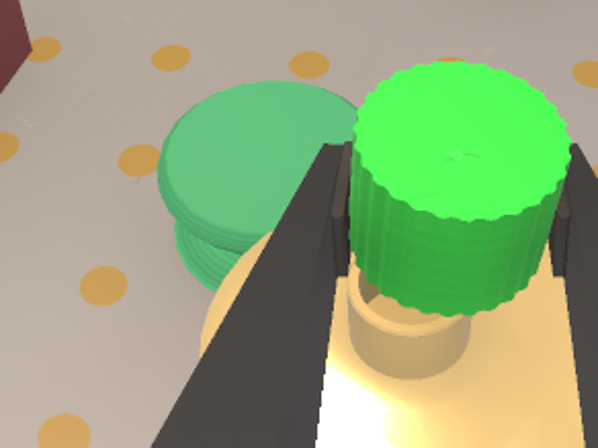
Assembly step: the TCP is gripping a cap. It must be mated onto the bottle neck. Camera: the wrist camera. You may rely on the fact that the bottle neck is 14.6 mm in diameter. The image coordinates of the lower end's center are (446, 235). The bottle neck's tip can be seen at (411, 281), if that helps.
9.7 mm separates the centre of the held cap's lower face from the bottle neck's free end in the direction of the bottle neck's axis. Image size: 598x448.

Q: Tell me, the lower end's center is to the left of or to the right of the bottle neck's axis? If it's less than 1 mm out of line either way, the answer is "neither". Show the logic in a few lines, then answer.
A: Lower end at (446, 235), bottle neck at (411, 281)
Gap along the axis ≈ 9.7 mm
Pushed straight on, it lands at (442, 287)
Its miss has a component of 31.4 px to the right
Scale that way ≈ 8.92 px/mm
Offset = 31.4 / 8.92 = 3.5 mm
Answer: Right
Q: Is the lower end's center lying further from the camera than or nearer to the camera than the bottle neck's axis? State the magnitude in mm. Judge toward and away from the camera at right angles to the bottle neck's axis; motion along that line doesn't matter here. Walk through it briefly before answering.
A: Lower end at (446, 235), bottle neck at (411, 281)
Gap along the axis ≈ 9.7 mm
Pushed straight on, it lands at (442, 287)
Its miss has a component of 4.7 px nearer to the camera
Scale that way ≈ 7.12 px/mm
Offset = 4.7 / 7.12 = 0.7 mm
Answer: Nearer, 0.7 mm
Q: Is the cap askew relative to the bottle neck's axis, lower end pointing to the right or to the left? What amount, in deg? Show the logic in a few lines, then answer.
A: Lower end at (446, 235)
10 mm back along its center line: (456, 174)
If it were straight, that would be at (450, 172)
The difference has a component of 5.9 px to the right
At about 10.24 px/mm, that's 5.9 / 10.24 = 0.6 mm
Its tail end leans asin(0.6 / 10) = 3° that way, so its lower end points to the left
Answer: Left, 3°
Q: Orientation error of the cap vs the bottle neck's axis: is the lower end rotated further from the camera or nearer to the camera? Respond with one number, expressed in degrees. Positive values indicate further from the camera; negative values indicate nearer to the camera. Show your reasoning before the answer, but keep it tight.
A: Lower end at (446, 235)
10 mm back along its center line: (456, 174)
If it were straight, that would be at (450, 172)
The difference has a component of 1.3 px nearer to the camera
At about 7.55 px/mm, that's 1.3 / 7.55 = 0.2 mm
Its tail end leans asin(0.2 / 10) = 1° that way, so its lower end points further from the camera
Answer: 1
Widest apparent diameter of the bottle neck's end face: 129 px
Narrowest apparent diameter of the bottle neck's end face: 103 px
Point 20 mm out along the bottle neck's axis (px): (415, 163)
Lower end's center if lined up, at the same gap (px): (412, 228)
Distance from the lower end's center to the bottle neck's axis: 3.6 mm
